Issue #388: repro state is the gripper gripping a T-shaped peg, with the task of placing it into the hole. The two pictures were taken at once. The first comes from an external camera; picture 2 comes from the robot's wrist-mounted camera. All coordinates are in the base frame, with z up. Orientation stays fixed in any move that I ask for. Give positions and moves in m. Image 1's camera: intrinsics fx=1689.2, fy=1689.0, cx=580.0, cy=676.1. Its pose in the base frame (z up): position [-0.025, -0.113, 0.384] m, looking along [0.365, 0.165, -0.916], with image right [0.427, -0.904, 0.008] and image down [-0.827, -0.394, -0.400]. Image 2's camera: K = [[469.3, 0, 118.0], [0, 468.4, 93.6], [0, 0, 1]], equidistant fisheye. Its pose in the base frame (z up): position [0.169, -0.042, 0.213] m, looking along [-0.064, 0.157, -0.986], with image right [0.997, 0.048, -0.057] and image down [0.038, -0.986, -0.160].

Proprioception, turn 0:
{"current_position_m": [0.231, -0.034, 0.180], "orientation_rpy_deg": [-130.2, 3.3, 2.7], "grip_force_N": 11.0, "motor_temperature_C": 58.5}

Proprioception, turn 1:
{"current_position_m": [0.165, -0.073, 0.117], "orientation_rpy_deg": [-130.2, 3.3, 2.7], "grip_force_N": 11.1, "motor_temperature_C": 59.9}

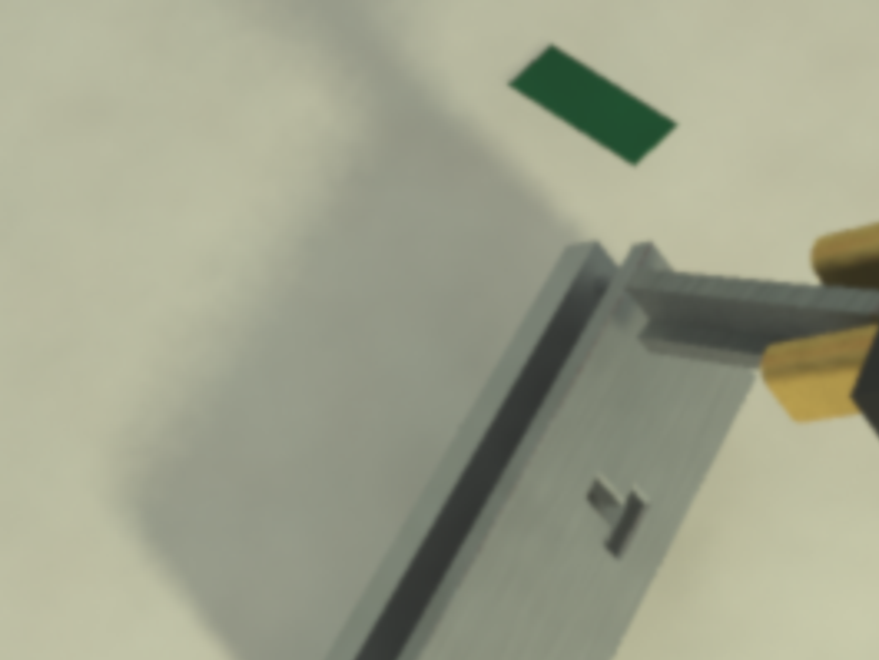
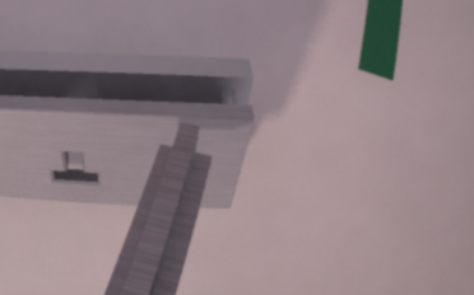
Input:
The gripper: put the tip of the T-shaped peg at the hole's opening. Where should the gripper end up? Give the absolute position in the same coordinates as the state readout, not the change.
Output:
[0.130, -0.082, 0.090]
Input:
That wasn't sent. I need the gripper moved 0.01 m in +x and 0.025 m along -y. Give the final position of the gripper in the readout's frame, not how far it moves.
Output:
[0.175, -0.098, 0.117]
